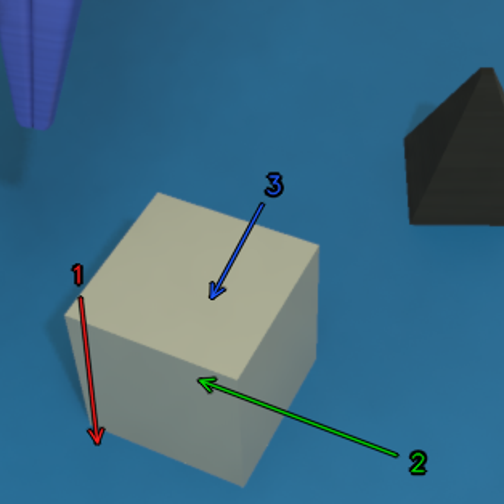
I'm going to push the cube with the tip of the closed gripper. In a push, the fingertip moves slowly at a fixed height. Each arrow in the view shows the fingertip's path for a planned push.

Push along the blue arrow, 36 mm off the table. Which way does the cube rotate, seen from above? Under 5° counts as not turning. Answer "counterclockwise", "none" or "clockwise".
none
